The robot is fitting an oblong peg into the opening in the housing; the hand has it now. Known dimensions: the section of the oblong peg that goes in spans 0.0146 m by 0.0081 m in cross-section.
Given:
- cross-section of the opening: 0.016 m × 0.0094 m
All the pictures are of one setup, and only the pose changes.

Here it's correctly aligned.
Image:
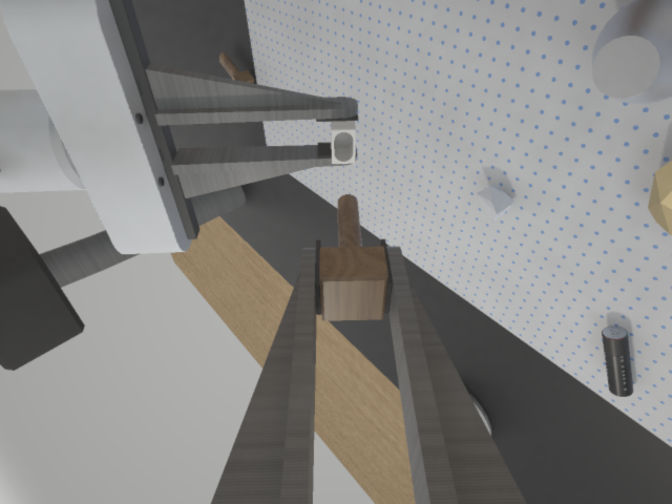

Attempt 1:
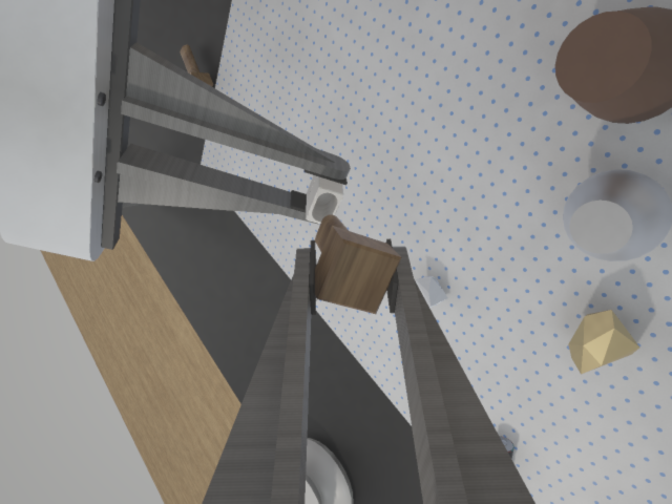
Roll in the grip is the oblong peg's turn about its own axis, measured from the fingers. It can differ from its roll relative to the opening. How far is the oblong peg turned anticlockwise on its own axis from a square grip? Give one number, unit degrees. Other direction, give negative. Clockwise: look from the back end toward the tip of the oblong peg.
-23
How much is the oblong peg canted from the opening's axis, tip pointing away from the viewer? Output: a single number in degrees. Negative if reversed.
+17
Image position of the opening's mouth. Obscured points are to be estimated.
(324, 207)
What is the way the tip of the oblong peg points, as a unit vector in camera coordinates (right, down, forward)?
[-0.23, -0.35, 0.91]

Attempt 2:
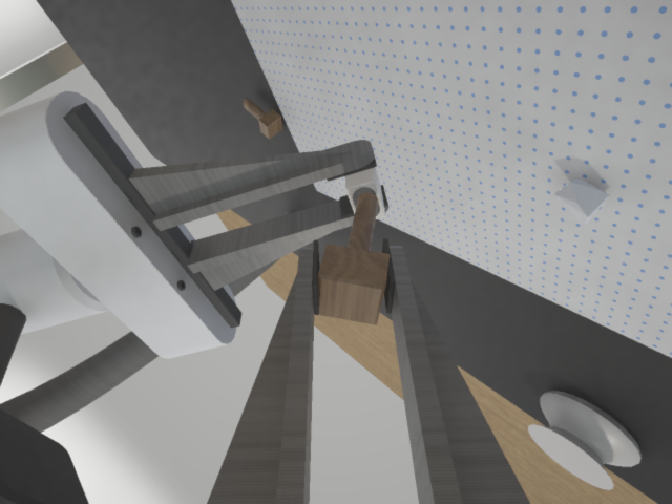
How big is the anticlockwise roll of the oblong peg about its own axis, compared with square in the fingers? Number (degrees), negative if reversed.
-4
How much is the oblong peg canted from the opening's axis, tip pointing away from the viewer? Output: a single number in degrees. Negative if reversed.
-1
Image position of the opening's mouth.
(366, 203)
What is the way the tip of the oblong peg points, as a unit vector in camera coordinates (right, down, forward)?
[0.17, -0.70, 0.70]

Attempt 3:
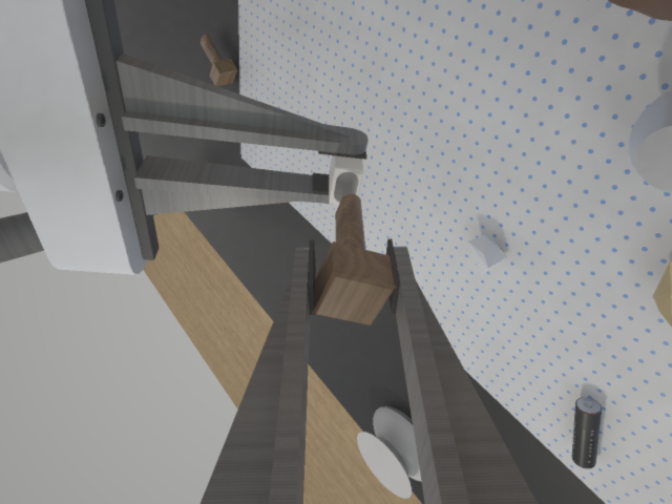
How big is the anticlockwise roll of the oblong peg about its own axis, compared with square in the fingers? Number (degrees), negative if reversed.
-20
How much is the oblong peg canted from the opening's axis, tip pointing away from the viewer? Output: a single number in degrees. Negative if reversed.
0
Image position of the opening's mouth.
(346, 188)
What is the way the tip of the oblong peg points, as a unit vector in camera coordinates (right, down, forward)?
[-0.01, -0.68, 0.73]
